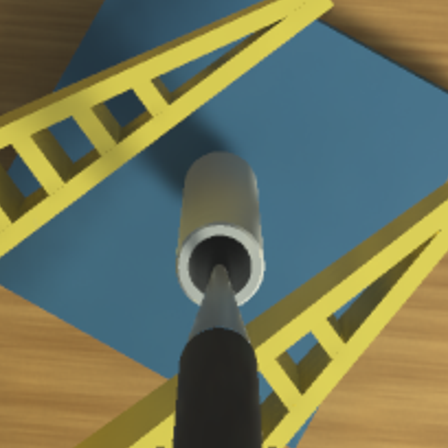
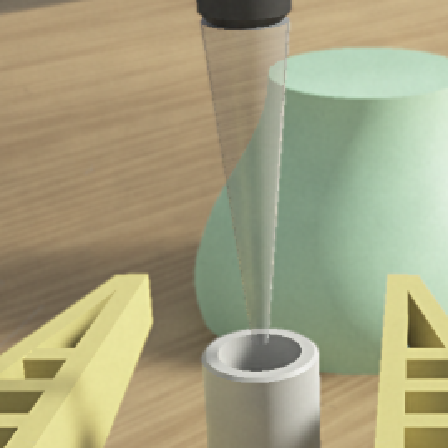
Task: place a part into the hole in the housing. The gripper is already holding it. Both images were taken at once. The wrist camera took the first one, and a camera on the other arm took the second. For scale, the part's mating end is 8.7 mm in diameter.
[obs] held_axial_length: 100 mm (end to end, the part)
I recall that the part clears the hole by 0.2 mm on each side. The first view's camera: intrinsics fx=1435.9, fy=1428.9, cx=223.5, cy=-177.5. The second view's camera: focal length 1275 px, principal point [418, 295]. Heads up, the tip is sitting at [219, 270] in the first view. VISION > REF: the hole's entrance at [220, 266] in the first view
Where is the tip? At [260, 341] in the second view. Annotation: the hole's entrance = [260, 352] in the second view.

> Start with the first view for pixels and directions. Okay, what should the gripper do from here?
It's lined up and straight, so slide it straight in.
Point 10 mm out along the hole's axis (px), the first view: [219, 289]
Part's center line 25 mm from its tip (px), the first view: [218, 333]
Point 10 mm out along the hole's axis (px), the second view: [256, 267]
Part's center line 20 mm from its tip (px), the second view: [251, 166]
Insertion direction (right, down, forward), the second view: [-0.01, 0.91, 0.41]
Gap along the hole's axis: 1 mm
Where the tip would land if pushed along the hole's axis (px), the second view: [260, 352]
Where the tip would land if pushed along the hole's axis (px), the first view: [219, 267]
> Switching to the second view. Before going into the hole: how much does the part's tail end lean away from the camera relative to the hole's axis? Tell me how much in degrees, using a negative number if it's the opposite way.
0
